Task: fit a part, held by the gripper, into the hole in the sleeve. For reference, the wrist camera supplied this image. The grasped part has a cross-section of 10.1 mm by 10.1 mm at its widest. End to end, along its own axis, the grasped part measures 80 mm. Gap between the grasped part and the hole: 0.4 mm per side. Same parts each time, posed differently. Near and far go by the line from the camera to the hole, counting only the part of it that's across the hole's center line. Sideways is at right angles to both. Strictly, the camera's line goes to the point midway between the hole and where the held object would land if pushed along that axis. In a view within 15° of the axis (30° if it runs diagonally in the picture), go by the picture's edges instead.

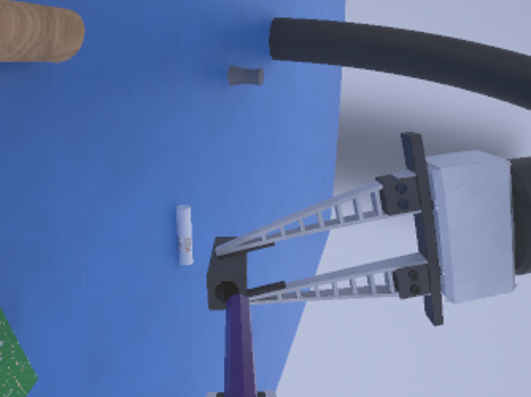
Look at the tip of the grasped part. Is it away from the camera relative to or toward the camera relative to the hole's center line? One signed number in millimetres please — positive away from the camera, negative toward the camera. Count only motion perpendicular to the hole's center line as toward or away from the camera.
1.2
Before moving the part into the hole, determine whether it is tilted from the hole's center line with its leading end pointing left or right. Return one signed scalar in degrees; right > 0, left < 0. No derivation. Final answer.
-1.6
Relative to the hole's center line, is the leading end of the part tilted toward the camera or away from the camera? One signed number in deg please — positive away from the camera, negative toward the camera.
0.5
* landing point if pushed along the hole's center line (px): [238, 295]

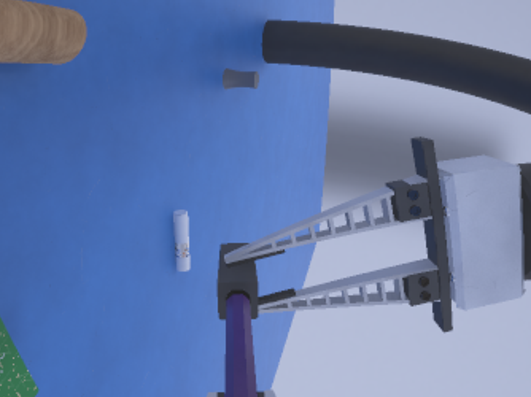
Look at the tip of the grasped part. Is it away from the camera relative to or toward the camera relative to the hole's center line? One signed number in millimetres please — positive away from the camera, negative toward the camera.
0.0
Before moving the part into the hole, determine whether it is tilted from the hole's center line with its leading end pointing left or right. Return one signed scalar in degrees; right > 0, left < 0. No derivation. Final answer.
0.0
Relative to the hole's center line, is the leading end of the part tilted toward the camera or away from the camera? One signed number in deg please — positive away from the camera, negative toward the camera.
0.0
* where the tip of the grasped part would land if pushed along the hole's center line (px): [238, 300]

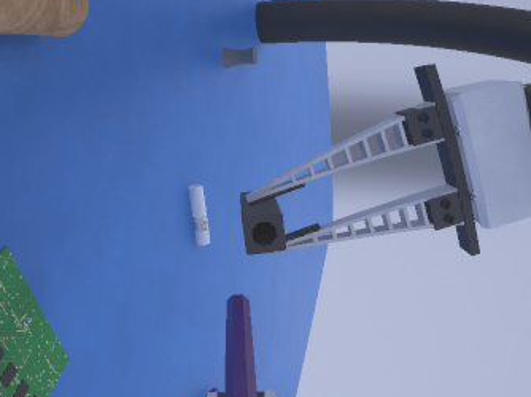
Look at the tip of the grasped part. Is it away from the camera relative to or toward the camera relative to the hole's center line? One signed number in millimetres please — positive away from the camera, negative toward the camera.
26.8
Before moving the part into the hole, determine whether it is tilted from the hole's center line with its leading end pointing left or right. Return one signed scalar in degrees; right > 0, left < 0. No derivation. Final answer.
0.0
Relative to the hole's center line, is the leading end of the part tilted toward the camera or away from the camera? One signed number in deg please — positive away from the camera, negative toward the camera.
0.0
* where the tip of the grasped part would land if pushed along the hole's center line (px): [237, 291]

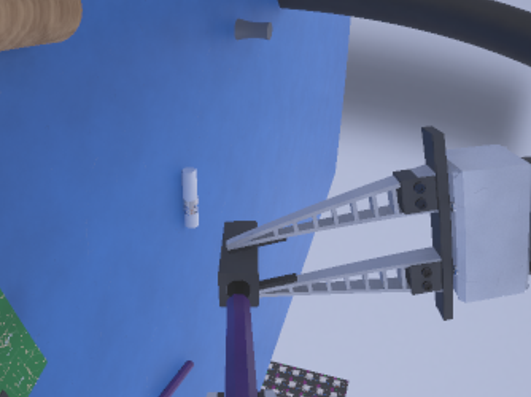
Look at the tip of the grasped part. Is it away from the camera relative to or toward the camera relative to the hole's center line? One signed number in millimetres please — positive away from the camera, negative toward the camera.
1.9
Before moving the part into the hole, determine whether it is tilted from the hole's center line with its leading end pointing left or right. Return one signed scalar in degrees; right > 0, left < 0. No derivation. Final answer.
-1.6
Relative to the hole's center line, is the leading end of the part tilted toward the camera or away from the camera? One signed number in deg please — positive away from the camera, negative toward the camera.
8.7
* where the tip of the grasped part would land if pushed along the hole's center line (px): [238, 293]

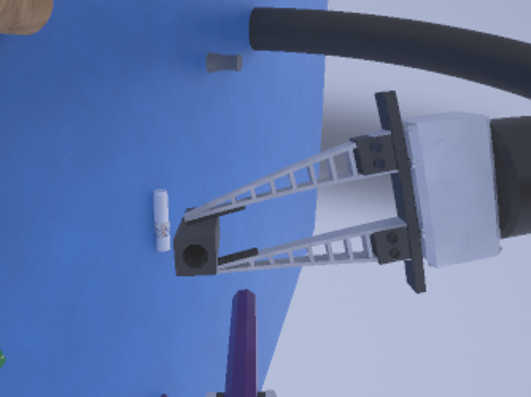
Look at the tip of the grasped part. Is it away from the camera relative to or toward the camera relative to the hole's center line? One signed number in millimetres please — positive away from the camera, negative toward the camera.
16.4
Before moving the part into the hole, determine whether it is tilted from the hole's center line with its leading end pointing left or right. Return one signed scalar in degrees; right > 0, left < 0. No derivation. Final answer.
2.1
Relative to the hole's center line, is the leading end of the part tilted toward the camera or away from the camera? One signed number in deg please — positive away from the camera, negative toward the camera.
-2.1
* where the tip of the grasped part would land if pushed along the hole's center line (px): [244, 293]

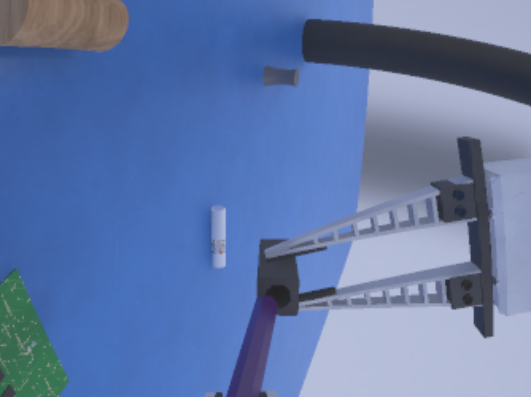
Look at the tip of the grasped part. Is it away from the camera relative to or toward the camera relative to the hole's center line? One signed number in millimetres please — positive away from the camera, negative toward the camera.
4.1
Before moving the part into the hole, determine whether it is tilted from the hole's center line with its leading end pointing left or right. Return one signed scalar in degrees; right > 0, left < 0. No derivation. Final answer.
5.3
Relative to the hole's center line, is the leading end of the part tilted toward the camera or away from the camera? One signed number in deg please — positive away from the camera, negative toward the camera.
0.3
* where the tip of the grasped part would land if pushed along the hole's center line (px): [266, 305]

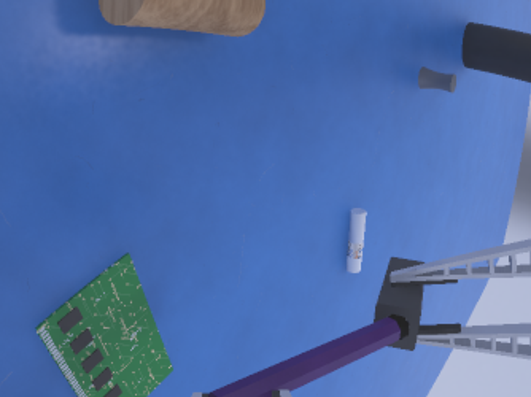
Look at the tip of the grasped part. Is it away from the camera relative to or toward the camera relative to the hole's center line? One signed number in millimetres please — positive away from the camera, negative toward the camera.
0.1
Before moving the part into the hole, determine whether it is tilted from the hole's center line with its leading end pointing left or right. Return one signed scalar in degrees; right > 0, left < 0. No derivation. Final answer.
34.3
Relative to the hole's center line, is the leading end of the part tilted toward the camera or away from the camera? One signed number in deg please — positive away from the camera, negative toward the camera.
-4.0
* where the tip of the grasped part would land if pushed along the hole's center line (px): [391, 326]

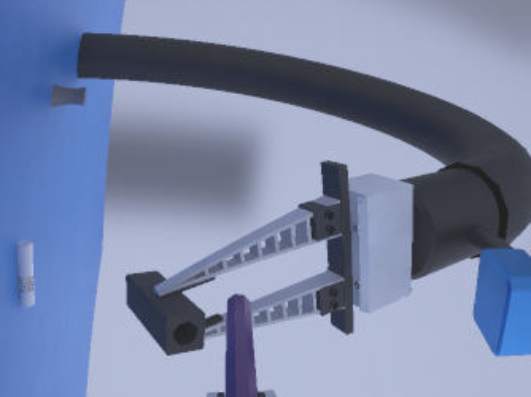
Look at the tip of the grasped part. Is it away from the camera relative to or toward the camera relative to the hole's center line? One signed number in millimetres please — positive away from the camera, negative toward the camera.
8.8
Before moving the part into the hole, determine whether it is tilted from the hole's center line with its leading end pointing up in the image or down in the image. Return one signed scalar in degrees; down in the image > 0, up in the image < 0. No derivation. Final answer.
-20.4
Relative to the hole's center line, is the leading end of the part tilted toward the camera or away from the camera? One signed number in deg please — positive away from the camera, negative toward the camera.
19.2
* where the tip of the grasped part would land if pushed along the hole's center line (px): [235, 302]
